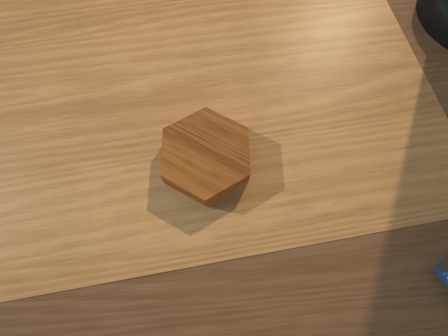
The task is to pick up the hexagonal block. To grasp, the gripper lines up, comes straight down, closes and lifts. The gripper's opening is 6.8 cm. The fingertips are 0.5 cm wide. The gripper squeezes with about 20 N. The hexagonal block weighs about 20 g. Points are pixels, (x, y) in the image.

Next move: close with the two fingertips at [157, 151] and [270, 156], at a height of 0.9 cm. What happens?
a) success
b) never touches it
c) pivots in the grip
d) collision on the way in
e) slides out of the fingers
a
